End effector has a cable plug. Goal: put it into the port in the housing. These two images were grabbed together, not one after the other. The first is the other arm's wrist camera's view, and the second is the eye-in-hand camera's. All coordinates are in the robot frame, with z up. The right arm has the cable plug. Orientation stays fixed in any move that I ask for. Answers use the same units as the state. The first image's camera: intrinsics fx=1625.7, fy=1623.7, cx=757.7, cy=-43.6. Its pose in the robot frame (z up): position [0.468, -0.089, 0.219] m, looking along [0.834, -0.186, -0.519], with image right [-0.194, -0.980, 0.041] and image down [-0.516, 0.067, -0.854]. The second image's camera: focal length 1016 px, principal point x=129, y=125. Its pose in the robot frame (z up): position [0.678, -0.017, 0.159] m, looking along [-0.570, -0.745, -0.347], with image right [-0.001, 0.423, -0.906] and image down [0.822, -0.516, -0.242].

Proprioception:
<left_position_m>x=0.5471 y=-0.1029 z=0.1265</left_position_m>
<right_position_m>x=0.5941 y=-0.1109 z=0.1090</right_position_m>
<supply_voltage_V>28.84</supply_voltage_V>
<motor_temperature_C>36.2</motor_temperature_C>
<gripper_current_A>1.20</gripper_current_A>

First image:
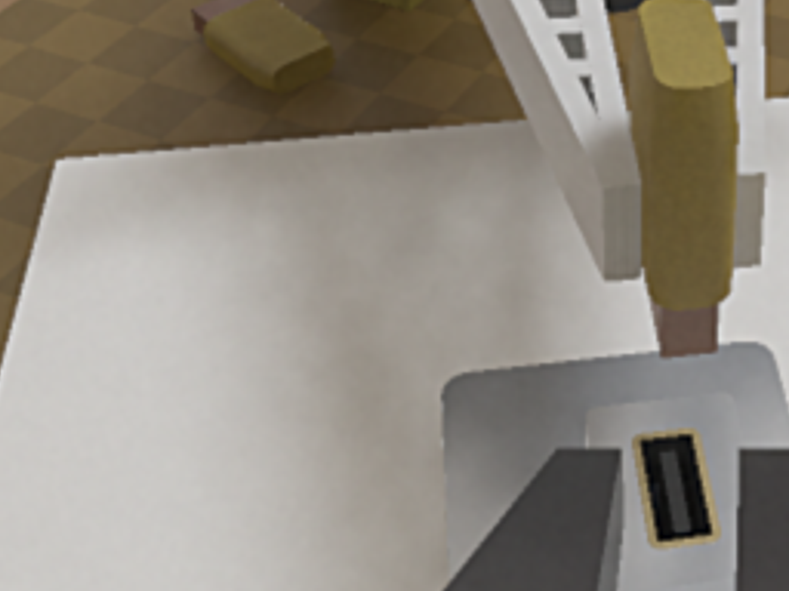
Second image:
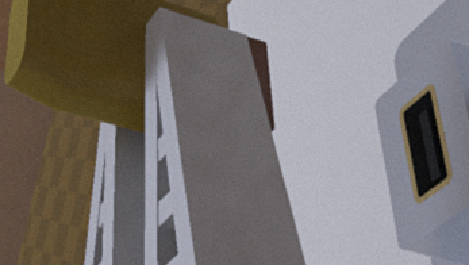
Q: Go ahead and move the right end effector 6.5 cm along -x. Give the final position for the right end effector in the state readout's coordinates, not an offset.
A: x=0.5291 y=-0.1109 z=0.1090
